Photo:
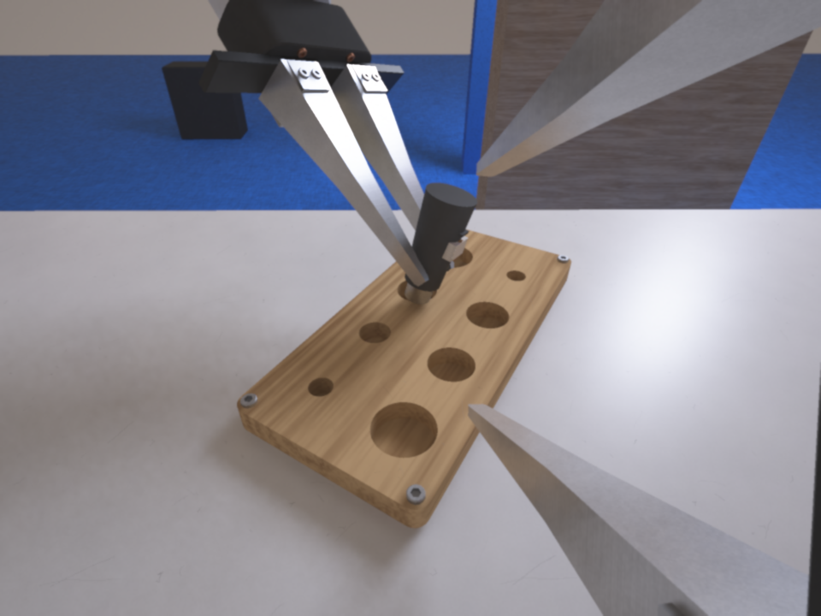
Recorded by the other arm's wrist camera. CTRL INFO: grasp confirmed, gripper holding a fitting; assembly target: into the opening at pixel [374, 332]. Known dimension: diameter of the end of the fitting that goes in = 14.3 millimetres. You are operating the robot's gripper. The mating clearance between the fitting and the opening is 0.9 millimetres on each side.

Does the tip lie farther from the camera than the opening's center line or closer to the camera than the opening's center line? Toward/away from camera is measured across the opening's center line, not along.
Farther
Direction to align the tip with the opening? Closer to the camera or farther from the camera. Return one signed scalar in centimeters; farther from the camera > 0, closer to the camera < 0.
-2.49
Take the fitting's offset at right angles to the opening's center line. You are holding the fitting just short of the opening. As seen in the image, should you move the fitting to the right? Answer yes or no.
No
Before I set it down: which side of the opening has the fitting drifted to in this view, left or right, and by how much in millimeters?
Right, 22.2 millimeters
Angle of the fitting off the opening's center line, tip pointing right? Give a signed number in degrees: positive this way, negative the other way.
-14.5
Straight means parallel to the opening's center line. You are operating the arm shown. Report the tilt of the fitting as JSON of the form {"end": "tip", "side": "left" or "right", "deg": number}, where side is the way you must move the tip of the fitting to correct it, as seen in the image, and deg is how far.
{"end": "tip", "side": "right", "deg": 14.5}
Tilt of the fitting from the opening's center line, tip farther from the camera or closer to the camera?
Closer
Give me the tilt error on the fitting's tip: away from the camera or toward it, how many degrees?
Toward the camera, 2.4°
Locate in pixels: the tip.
[417, 296]
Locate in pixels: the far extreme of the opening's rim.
[375, 322]
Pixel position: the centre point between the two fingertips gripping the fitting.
[436, 276]
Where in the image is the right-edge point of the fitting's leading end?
[429, 299]
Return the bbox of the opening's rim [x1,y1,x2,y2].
[358, 322, 390, 343]
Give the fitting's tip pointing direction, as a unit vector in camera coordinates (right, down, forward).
[-0.25, 0.80, 0.55]
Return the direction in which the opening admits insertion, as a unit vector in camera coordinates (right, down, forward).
[0.00, 0.80, 0.61]
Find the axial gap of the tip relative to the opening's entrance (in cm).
0.38 cm
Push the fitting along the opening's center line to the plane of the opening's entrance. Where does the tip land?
[416, 302]
